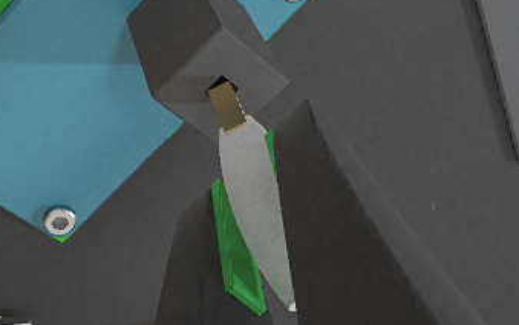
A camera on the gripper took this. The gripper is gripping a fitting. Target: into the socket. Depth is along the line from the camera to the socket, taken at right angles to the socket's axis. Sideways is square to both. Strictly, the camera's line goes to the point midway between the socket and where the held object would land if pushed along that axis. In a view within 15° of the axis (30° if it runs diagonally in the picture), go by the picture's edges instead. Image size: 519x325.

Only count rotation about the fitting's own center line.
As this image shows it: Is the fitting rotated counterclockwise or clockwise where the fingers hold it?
Clockwise
